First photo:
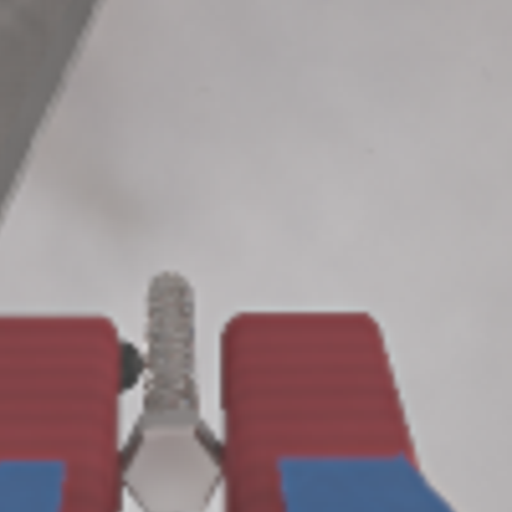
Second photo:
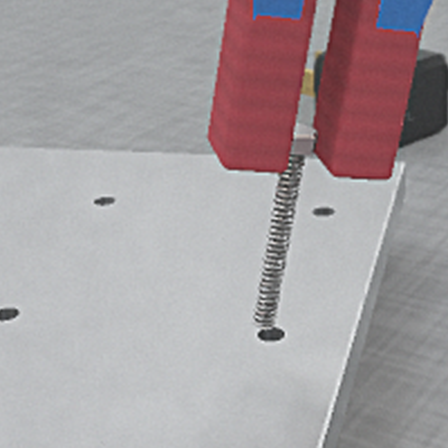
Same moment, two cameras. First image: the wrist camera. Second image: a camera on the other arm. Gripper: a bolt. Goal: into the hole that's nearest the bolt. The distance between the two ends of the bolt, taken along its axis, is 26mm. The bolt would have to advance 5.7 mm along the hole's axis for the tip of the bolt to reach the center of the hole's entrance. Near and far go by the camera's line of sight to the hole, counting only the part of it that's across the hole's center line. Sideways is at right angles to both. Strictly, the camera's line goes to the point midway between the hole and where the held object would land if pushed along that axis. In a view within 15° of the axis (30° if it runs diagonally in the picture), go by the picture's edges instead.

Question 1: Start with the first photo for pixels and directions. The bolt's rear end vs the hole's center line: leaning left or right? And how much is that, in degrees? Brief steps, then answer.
Tip at (169, 293)
20 mm back along its center line: (171, 423)
If it were straight, that would be at (255, 418)
The difference has a component of 73.7 px left
At about 19.46 px/mm, that's 73.7 / 19.46 = 3.8 mm
Its rear end leans asin(3.8 / 20) = 11° that way, so its tip points right
Answer: left, 11 deg
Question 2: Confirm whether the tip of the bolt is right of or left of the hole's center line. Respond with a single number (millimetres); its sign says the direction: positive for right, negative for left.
5.3
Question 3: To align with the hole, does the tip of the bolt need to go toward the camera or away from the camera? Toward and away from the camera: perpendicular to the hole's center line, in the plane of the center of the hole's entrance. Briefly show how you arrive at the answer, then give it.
The first photo: tip at (169, 293), hole at (115, 367)
The second photo: tip at (263, 324), hole at (271, 334)
Let g be the gap along the axis, d the offset away from the first photo's camera, and s the offset to the right in the first photo
s ≈ 5.3 mm
In the first photo it looks -2.3 mm out along the axis: 0.4 g + 0.91 d - 0.04 s = -2.3
In the second photo it looks 1.3 mm out along the axis: 0.86 g + 0.39 d - 0.33 s = 1.3
Solving: g = 5.7 mm, d = -4.8 mm
Answer: away
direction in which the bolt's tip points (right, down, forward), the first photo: [0.00, -0.27, 0.96]
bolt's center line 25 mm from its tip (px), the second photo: (296, 139)
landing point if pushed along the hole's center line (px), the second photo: (265, 363)
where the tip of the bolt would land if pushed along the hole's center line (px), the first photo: (149, 264)
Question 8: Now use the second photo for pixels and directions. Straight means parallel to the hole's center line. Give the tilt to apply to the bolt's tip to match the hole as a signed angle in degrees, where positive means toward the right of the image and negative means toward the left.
+12°
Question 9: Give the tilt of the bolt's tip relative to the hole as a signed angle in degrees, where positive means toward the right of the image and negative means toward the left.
-12°
